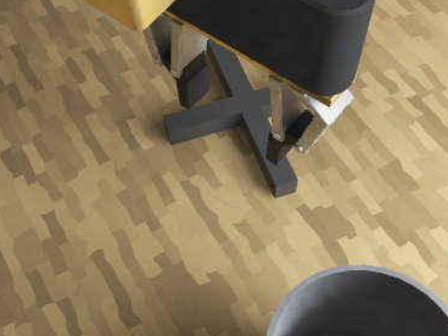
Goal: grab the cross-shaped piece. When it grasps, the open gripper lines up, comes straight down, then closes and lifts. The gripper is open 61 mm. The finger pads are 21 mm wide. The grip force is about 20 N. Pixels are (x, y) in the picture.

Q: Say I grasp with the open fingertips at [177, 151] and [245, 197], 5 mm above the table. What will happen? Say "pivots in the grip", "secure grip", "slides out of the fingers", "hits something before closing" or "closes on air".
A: hits something before closing
